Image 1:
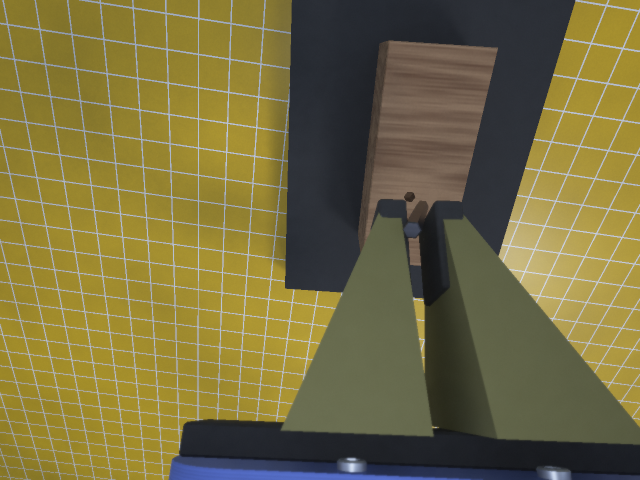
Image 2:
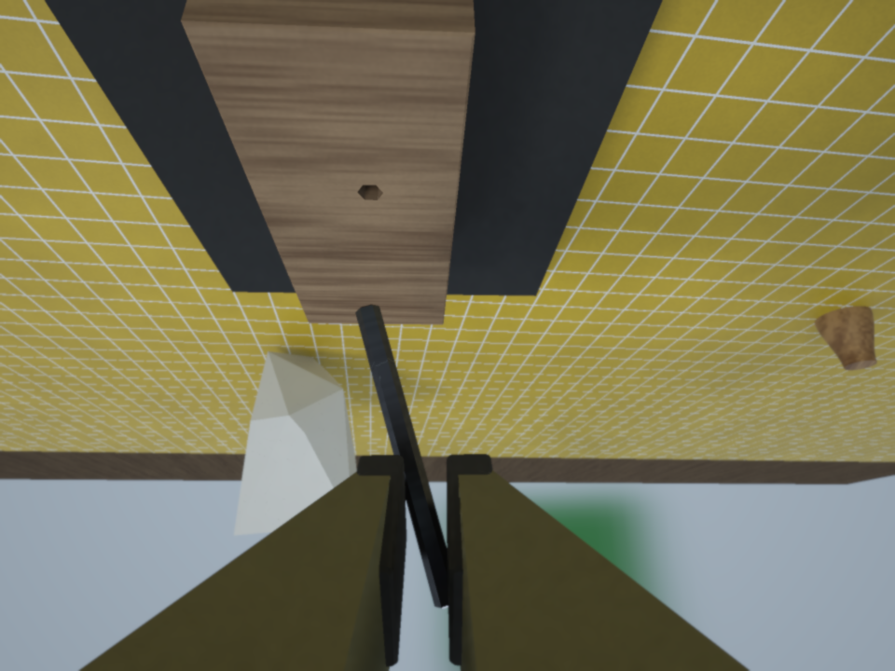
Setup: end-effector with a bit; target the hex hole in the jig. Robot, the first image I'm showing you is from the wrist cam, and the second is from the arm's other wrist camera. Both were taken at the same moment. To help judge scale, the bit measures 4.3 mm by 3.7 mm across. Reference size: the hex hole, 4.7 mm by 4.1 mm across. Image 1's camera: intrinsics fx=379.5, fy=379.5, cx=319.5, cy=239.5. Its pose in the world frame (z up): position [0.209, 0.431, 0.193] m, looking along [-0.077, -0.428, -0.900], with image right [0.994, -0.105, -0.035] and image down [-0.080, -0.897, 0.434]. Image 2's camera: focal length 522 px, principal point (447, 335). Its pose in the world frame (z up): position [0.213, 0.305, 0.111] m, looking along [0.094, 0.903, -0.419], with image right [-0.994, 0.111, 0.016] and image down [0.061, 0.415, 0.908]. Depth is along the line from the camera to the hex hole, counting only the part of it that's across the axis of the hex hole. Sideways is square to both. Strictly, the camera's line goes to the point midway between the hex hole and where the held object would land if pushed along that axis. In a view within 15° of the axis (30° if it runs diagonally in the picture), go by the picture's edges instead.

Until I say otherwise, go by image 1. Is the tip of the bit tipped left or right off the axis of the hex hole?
Right
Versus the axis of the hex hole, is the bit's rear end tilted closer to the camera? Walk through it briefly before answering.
Tip at (422, 206)
30 mm back along its center line: (417, 218)
If it were straight, that would be at (445, 244)
The difference has a component of 33.1 px closer to the camera
At about 3.26 px/mm, that's 33.1 / 3.26 = 10.2 mm
Its rear end leans asin(10.2 / 30) = 20° that way, so its tip points farther from the camera
Answer: Yes
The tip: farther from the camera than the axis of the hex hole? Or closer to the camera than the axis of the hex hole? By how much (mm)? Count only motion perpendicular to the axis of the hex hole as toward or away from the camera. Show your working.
Image 1: tip at (422, 206), hex hole at (409, 196)
Image 2: tip at (366, 308), hex hole at (370, 192)
Let g be the gap along the axis, d the offset away from image 1's camera, and s the offset to the right in image 1
s ≈ 2.4 mm
In image 1 it looks 4.8 mm out along the axis: 0.38 g + 0.93 d - 0.02 s = 4.8
In image 2 it looks 19.1 mm out along the axis: 0.77 g - 0.47 d + 0.43 s = 19.1
Solving: g = 21.3 mm, d = -3.5 mm
Answer: Closer, 3.5 mm
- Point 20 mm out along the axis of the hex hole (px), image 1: (419, 215)
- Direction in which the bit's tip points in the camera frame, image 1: [0.30, -0.19, 0.93]
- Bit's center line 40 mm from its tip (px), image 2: (431, 544)
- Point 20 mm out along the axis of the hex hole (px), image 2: (364, 288)
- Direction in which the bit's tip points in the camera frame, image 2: [-0.28, -0.94, 0.18]
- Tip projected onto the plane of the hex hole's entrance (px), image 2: (372, 207)
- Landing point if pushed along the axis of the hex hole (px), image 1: (411, 186)
